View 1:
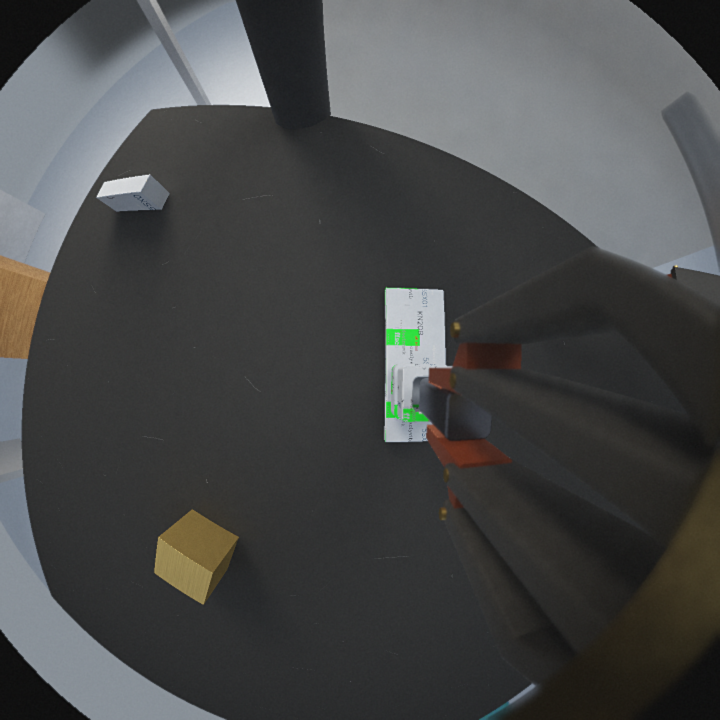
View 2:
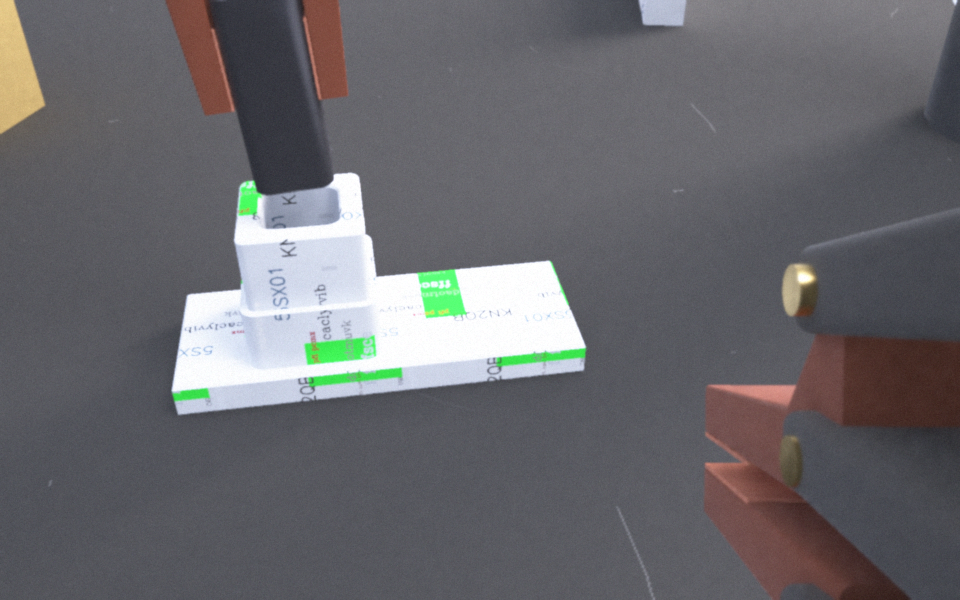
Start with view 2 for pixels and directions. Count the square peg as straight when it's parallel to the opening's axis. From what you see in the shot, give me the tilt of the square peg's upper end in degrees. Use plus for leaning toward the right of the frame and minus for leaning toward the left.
-4°
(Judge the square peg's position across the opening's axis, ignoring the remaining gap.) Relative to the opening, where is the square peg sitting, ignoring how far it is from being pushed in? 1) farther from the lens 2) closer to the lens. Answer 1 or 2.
2
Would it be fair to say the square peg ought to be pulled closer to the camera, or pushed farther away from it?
pushed
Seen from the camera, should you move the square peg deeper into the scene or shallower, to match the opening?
Deeper
